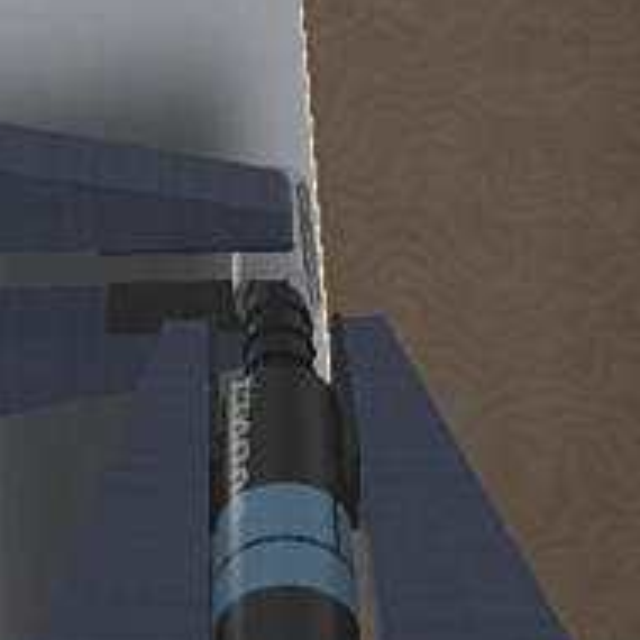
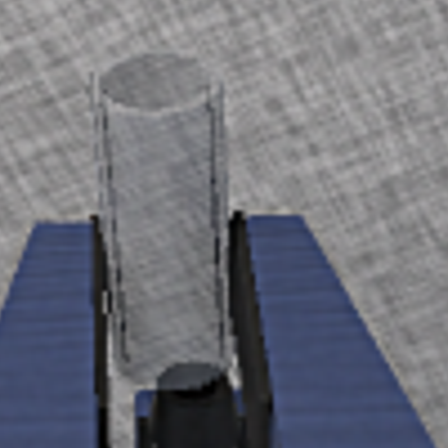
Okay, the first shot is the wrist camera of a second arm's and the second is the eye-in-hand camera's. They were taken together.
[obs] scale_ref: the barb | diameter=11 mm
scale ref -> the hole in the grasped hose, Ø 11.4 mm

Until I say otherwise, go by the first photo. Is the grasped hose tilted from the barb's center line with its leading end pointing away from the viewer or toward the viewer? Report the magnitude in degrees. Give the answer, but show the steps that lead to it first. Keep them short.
Leading end at [277, 300]
10 mm back along its center line: [275, 268]
If it were straight, that would be at [276, 266]
The difference has a component of 2.5 px away from the viewer
At about 5.02 px/mm, that's 2.5 / 5.02 = 0.5 mm
Its rear end leans asin(0.5 / 10) = 3° that way, so its leading end points toward the viewer
Answer: 3° toward

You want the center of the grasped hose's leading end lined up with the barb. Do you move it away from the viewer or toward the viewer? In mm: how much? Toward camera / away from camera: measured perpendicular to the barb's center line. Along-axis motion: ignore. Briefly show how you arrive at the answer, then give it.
The first photo: leading end at [277, 300], barb at [277, 305]
The second photo: leading end at [174, 352], barb at [194, 384]
Let g be the gap along the axis, d the offset away from the first photo's camera, and s the offset to the right in the first photo
s ≈ 0.0 mm
In the first photo it looks 0.8 mm out along the axis: 0.57 g - 0.82 d = 0.8
In the second photo it looks 3.6 mm out along the axis: 0.78 g - 0.02 d + 0.63 s = 3.6
Solving: g = 4.7 mm, d = 2.3 mm
Answer: 2.3 mm toward

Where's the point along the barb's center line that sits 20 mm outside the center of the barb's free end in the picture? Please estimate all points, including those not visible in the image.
[276, 237]

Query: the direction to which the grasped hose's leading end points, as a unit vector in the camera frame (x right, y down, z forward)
[-0.01, 0.49, -0.87]

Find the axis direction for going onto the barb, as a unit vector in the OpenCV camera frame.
[-0.03, 0.53, -0.85]

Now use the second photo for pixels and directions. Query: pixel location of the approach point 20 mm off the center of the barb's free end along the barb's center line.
[194, 240]

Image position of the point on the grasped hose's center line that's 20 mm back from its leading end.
[163, 206]

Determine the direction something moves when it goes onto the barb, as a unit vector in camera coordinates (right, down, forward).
[0.03, 0.87, 0.49]

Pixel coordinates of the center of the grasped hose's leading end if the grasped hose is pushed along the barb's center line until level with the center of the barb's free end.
[174, 384]

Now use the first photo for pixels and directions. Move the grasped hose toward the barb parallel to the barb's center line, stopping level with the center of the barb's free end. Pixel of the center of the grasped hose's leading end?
[278, 317]
